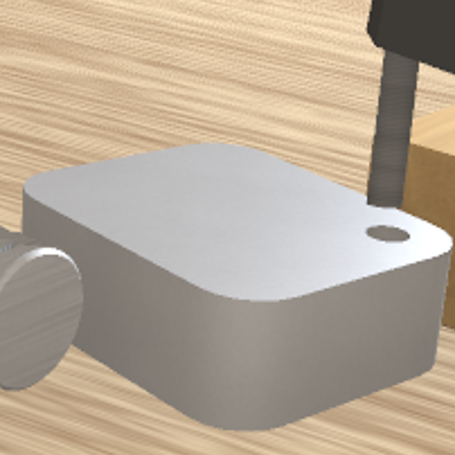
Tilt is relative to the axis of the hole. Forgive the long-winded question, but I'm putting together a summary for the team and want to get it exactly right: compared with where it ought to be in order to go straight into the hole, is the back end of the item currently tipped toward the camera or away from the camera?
Away

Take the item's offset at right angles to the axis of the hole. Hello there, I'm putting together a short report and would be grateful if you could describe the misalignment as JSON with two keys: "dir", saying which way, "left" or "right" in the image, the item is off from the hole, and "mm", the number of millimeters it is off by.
{"dir": "left", "mm": 1.1}

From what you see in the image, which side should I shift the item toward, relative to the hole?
The right

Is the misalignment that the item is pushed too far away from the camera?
No

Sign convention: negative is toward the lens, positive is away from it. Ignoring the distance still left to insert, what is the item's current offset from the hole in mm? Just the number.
-2.1

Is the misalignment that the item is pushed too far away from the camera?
No
